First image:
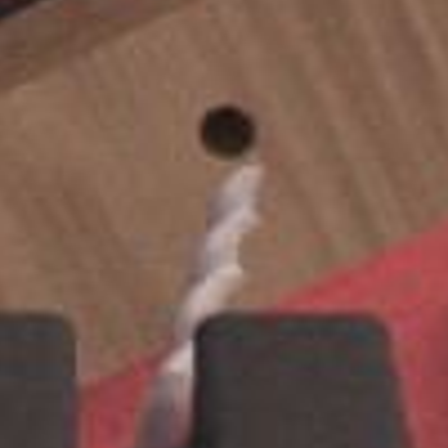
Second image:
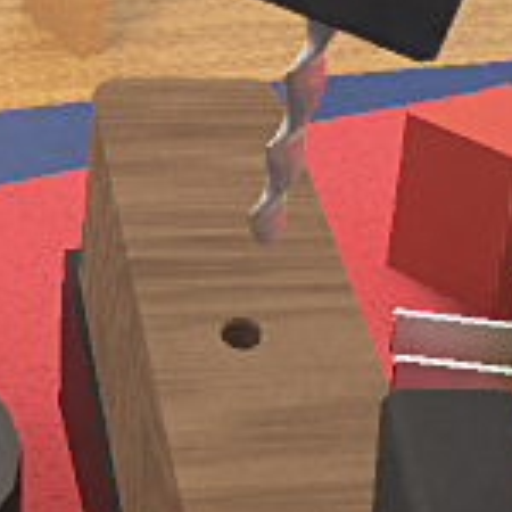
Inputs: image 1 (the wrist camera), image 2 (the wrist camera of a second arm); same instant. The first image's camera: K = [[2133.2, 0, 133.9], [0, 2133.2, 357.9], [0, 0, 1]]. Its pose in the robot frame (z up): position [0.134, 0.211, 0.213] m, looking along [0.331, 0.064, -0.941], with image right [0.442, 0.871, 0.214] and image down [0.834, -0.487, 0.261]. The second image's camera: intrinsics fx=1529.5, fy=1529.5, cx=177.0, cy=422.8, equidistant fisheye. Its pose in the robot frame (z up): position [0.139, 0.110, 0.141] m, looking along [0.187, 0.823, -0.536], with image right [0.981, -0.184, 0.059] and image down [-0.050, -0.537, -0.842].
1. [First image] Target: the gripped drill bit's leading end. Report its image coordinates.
(244, 184)

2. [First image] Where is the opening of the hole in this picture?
(226, 134)

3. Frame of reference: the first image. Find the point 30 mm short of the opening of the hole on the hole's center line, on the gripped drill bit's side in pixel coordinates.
(247, 277)

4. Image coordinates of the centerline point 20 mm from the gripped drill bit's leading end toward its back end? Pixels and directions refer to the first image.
(204, 315)

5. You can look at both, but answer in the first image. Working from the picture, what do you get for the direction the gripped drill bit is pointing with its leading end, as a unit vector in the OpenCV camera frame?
[0.16, -0.44, 0.88]

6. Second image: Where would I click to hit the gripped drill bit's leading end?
(261, 235)

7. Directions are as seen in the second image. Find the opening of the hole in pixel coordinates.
(241, 333)

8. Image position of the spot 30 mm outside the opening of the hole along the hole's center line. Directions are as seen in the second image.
(288, 72)

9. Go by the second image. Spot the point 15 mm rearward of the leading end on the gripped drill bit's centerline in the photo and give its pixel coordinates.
(292, 121)

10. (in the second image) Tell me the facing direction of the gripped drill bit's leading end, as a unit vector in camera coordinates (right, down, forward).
[-0.13, 0.55, 0.82]

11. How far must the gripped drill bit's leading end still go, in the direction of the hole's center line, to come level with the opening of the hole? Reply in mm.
11.7 mm

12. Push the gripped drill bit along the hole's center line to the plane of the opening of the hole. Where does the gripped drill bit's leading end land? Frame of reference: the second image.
(244, 329)

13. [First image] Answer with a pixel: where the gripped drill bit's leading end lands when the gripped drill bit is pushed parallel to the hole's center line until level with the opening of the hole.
(236, 135)

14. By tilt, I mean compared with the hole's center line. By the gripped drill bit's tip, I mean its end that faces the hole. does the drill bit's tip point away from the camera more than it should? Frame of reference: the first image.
no

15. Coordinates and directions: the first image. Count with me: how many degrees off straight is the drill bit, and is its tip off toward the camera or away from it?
3 degrees, toward the camera.

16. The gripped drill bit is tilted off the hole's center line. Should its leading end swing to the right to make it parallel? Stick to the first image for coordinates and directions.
no

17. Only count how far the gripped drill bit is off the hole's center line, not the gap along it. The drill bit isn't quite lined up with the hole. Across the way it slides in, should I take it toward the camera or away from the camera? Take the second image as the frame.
toward
